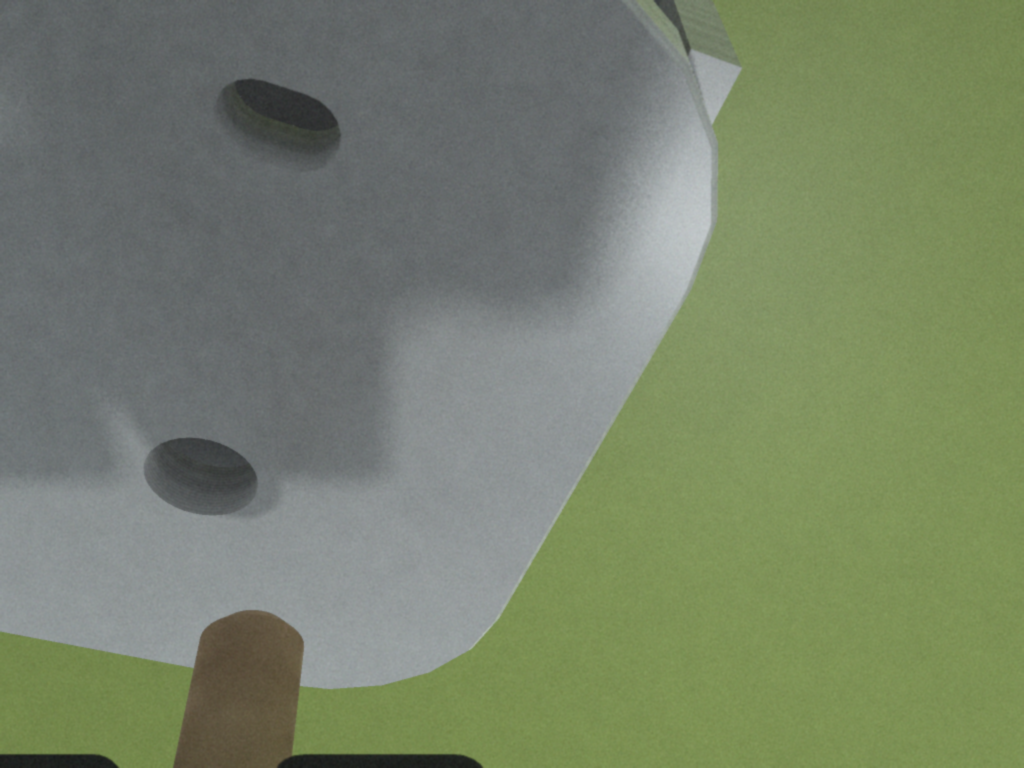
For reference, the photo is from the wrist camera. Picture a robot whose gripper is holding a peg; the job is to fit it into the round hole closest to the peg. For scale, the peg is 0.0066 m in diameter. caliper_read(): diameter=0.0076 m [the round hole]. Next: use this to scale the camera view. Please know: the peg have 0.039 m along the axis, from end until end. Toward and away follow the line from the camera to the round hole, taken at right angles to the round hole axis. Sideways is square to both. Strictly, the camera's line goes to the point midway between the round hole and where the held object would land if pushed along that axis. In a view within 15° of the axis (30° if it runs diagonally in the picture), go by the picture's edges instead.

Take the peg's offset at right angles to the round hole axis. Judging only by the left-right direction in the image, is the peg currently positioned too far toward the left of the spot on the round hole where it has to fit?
No
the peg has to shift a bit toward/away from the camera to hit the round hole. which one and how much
toward, 4.3 mm
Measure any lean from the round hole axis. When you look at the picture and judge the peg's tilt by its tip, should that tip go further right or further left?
The tip should go further right.
